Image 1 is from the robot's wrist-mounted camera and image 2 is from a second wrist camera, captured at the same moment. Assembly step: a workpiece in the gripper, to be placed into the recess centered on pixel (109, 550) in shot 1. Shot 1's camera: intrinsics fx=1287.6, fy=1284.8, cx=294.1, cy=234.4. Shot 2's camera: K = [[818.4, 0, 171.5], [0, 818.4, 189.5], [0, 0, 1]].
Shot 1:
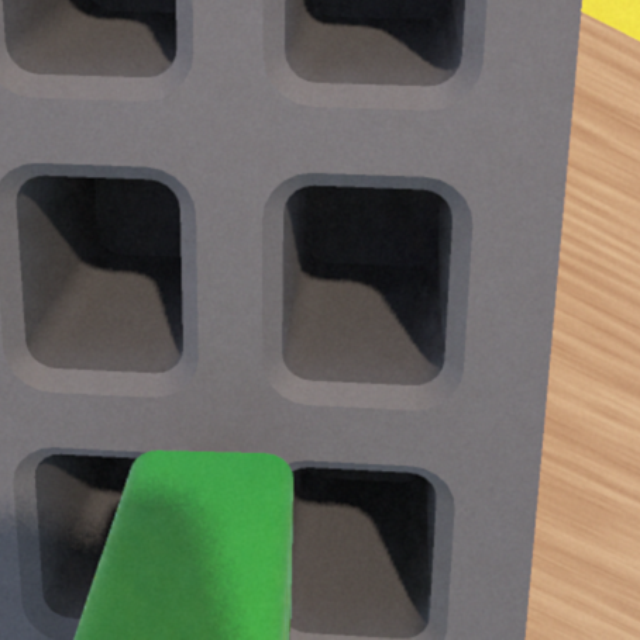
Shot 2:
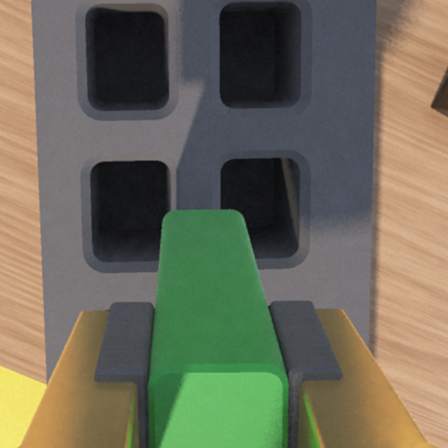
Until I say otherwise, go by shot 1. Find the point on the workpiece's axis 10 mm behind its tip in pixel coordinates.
(203, 593)
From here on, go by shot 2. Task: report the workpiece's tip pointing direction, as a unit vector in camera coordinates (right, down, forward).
[0.01, -0.23, 0.97]
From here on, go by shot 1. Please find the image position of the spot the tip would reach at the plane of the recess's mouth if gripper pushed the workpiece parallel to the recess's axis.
(224, 494)
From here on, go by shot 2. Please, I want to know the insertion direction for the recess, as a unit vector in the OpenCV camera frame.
[-0.04, -0.15, 0.99]
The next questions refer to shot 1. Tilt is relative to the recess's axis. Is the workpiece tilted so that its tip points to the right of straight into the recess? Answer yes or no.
no
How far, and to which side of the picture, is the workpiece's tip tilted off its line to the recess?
2° to the left
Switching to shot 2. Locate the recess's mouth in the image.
(261, 210)
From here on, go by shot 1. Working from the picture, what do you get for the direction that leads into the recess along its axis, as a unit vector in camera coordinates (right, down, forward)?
[0.08, -0.35, 0.93]
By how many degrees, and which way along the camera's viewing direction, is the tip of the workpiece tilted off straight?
5° away from the camera
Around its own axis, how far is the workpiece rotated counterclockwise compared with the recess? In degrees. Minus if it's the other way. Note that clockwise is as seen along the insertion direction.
0
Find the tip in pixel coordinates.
(212, 542)
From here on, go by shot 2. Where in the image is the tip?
(203, 259)
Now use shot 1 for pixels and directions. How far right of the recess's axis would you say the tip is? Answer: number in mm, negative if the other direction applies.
10.8
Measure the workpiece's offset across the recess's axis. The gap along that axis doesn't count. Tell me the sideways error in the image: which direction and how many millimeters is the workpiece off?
Right, 10.8 mm
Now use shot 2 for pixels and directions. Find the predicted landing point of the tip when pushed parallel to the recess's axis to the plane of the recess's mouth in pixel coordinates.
(200, 249)
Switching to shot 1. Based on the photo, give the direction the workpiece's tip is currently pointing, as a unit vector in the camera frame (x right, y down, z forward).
[0.03, -0.28, 0.96]
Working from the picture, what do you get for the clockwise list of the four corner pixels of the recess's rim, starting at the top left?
(28, 461), (182, 469), (186, 636), (39, 626)
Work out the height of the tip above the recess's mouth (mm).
9.7
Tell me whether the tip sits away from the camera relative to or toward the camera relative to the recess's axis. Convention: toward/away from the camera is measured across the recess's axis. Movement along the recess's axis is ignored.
Toward
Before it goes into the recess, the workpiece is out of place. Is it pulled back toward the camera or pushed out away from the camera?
Pulled back
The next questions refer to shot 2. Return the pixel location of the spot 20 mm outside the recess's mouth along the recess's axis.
(276, 228)
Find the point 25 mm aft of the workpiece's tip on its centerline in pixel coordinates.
(207, 302)
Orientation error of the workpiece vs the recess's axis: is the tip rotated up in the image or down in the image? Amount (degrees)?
4 degrees up
